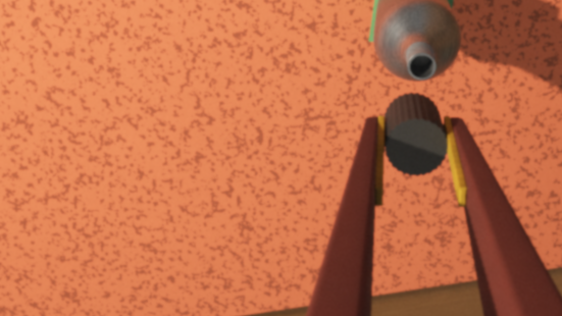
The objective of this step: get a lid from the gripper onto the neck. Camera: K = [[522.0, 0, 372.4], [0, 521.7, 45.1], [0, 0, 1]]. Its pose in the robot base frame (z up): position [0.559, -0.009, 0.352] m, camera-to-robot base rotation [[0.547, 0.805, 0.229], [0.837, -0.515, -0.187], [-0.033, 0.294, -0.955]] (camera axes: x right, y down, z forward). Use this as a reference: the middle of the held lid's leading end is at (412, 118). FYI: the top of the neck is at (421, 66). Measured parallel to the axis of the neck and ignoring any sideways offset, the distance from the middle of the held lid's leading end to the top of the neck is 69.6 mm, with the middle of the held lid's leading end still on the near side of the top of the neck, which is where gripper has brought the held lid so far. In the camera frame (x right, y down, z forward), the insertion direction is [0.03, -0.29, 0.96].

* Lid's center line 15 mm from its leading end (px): (415, 139)
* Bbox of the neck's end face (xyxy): [407, 52, 436, 80]
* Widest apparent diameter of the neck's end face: 29 px
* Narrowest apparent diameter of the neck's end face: 27 px
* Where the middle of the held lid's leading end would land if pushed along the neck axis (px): (406, 52)
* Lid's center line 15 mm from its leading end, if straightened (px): (414, 140)
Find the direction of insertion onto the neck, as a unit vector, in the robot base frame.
[0.00, 0.00, -1.00]
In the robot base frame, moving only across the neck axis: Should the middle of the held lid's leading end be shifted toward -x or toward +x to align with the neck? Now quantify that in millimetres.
+x, 9.5 mm
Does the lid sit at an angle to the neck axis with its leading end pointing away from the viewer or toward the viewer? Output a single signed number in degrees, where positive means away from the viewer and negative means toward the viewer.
1
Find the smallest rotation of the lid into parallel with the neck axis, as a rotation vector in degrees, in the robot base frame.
[2, 0, 0]
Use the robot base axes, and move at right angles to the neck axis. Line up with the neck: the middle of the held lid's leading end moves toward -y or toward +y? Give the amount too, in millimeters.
+y, 2.5 mm
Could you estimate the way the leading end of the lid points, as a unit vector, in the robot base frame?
[0.01, -0.03, -1.00]
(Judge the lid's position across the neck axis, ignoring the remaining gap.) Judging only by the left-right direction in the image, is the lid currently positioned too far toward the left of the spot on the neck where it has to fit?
Yes
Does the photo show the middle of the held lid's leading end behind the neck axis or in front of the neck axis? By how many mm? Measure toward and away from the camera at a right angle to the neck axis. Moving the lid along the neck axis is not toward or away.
In front, 7.6 mm
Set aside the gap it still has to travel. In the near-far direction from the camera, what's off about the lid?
It's too near the camera.
